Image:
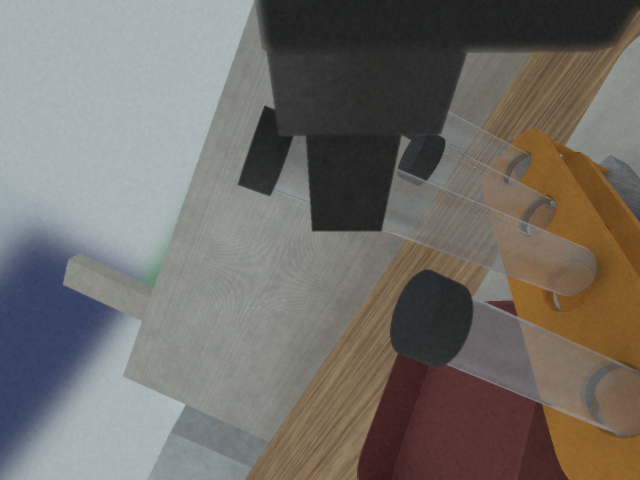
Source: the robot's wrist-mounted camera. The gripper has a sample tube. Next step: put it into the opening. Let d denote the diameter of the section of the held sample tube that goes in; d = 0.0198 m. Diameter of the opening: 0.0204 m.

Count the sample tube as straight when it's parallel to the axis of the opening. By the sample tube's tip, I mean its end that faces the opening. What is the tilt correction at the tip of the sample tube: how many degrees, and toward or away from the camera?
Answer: 7° toward the camera
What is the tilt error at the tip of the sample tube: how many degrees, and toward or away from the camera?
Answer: 7° away from the camera
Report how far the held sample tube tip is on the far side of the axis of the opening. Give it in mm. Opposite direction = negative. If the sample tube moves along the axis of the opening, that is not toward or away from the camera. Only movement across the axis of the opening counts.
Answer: -2.1
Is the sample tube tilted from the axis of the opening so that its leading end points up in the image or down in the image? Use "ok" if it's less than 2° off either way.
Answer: Up
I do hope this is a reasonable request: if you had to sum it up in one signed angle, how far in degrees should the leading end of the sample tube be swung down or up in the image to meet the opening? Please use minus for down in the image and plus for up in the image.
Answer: -4°
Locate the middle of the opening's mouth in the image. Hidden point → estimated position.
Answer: (566, 285)
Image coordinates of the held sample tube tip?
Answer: (571, 270)
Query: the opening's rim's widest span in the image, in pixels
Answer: 54 px
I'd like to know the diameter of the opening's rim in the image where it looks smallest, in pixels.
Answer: 42 px
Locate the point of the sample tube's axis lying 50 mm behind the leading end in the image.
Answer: (464, 229)
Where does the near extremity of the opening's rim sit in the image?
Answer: (587, 295)
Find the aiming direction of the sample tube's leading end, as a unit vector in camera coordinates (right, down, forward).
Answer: [0.92, 0.31, 0.25]
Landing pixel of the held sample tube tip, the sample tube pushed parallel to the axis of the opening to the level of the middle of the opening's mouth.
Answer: (579, 274)
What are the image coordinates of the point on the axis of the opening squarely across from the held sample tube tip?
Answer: (559, 281)
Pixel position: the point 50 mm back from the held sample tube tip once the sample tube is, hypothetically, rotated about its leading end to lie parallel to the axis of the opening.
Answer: (460, 216)
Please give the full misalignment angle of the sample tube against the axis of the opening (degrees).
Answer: 8°
